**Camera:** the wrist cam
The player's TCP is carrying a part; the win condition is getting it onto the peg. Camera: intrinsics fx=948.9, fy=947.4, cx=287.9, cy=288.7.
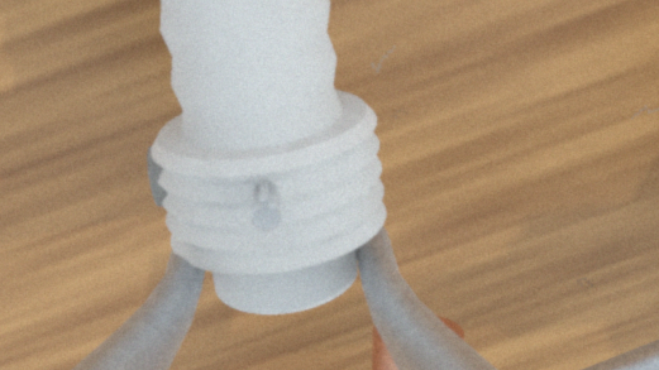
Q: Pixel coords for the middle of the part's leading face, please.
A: [286, 279]
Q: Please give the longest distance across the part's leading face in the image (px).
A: 143 px
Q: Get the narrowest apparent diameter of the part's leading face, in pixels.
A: 65 px
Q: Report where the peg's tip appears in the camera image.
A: [418, 331]
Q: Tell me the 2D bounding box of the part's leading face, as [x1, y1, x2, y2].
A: [216, 247, 357, 315]
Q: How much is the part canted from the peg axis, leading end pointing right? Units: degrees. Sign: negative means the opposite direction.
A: 7
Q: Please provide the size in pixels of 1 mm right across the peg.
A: 7.1
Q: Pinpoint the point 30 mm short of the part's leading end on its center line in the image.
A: [254, 75]
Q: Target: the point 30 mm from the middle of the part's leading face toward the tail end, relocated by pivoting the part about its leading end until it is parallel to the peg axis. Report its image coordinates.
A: [285, 67]
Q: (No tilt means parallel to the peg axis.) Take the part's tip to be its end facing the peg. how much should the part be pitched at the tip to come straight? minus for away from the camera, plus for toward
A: +6°
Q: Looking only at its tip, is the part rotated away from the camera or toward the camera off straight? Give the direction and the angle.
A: Away from the camera, 6°
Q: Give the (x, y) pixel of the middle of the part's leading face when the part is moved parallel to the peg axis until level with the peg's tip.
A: [286, 319]
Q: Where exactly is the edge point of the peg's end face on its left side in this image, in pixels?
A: [372, 329]
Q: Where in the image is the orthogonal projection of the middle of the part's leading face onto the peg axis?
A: [420, 289]
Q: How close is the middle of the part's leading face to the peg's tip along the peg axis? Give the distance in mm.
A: 6.3 mm
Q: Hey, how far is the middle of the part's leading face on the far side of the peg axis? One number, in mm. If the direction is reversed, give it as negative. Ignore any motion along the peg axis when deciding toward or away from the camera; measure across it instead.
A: 3.0
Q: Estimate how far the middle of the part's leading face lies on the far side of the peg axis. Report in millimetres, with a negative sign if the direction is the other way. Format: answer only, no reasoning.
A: 3.0
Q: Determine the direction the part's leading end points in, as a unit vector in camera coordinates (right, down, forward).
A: [0.14, 0.87, 0.47]
